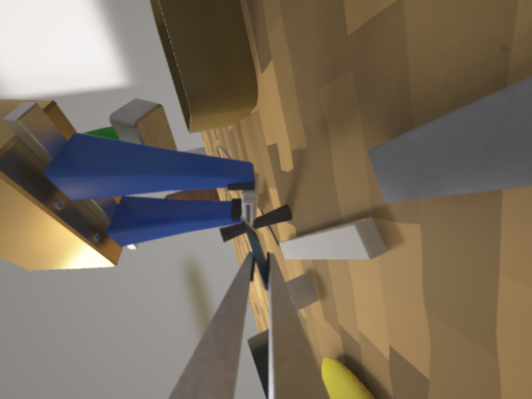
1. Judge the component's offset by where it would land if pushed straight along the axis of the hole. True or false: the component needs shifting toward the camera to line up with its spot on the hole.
True

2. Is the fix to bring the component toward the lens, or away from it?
Toward the lens, 3.9 mm.

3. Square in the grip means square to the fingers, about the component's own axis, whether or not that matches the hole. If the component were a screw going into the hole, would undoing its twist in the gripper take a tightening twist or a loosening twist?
It would take a tightening twist of 25 degrees.

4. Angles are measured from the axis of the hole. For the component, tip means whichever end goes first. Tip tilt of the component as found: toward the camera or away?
As found, the tip is tilted 5° away from the camera.

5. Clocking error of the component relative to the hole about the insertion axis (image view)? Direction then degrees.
CCW 25 deg

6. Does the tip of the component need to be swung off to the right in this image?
Yes.

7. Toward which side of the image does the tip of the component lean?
Left
